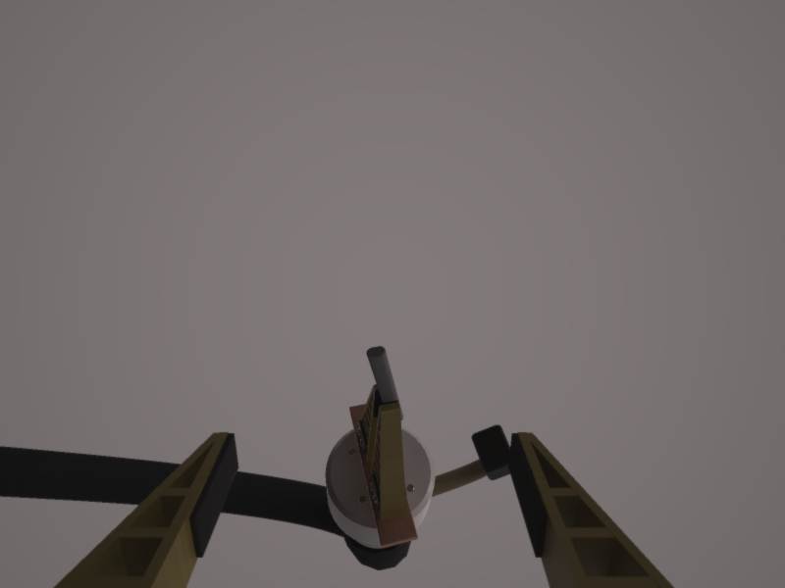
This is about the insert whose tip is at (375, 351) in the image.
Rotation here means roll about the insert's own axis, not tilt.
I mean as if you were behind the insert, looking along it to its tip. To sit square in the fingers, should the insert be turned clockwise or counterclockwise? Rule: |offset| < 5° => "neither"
Clockwise

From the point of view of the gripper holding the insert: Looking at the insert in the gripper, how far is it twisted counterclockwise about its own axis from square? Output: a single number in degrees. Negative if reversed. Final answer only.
8
